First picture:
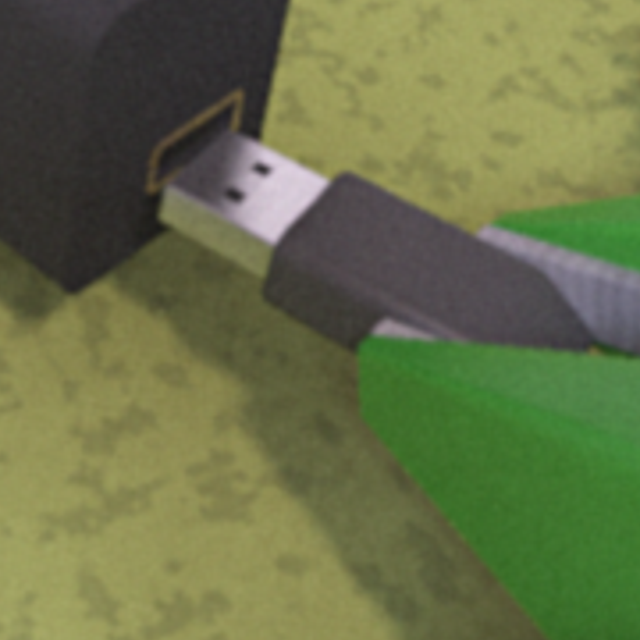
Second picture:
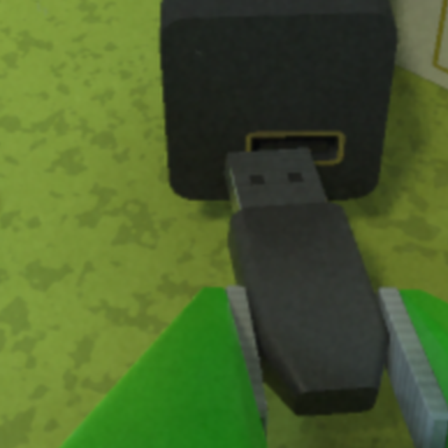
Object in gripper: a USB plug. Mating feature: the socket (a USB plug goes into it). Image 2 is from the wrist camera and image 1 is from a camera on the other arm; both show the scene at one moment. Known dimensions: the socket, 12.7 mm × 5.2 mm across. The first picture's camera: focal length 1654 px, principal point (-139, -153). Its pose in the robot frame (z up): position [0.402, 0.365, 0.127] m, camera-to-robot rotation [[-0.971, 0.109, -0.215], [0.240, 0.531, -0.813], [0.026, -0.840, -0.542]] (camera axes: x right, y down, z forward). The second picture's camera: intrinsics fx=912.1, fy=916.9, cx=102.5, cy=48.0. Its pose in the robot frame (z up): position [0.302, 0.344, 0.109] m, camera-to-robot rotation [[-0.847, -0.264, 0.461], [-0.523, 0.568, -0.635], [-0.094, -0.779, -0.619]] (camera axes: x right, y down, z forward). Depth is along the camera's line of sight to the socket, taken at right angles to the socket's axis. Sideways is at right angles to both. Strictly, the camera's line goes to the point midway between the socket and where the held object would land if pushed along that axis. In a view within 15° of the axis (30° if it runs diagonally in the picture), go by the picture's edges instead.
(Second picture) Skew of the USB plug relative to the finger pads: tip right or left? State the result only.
Left
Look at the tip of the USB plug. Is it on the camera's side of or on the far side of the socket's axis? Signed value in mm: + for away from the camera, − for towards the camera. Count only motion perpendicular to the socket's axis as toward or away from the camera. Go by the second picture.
-1.0
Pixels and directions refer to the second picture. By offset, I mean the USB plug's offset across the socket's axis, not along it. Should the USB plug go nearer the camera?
No
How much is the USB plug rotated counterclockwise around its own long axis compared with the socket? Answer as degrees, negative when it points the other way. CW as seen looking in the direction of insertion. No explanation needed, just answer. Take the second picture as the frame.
-4
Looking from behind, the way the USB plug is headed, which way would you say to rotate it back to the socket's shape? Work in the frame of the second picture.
Counterclockwise.
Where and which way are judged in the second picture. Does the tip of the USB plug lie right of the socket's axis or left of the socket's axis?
Left
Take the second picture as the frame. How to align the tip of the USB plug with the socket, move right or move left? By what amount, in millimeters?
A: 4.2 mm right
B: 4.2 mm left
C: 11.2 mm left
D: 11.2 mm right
A
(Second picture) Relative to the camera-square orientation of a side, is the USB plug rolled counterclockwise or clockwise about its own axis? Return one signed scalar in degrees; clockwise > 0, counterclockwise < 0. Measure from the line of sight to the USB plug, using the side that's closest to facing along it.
+16
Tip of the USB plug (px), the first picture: (192, 171)
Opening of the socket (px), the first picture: (195, 141)
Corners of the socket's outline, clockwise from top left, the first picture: (157, 150), (238, 95), (231, 132), (151, 188)
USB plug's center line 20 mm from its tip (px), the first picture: (381, 275)
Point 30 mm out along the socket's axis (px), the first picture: (457, 319)
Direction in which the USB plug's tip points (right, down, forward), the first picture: [-0.76, -0.37, 0.54]
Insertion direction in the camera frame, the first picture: [-0.66, -0.42, 0.62]
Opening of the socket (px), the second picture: (294, 148)
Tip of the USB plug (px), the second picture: (266, 160)
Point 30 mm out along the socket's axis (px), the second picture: (315, 325)
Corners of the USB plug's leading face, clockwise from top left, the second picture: (225, 151), (309, 146), (305, 169), (223, 174)
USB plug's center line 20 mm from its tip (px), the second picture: (298, 273)
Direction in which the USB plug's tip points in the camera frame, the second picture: [-0.07, -0.62, 0.78]
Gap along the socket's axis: 3.0 mm
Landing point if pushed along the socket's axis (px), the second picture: (264, 145)
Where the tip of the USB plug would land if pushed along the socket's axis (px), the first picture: (169, 155)
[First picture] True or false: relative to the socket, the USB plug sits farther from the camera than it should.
False
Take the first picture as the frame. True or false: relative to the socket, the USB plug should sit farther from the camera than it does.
True
